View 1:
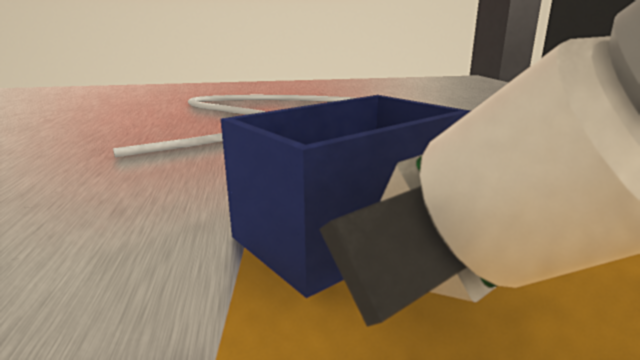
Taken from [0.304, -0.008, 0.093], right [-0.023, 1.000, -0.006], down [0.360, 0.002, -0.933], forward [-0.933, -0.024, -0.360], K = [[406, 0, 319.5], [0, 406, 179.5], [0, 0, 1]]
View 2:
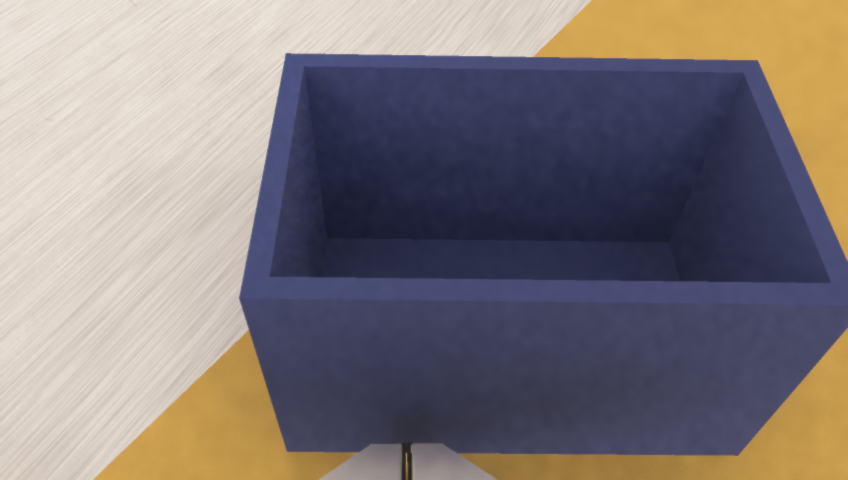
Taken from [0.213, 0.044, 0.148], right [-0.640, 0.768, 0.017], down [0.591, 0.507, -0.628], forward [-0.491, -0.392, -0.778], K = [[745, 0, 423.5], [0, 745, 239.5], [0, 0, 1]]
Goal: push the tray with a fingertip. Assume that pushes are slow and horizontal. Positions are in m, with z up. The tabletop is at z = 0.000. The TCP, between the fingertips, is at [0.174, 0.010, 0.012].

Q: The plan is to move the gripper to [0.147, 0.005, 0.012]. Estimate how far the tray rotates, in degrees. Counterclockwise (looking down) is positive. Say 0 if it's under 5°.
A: 0

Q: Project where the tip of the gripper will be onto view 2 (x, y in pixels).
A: [474, 368]

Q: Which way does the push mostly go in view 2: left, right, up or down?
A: up

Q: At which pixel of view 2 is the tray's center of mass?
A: [515, 272]
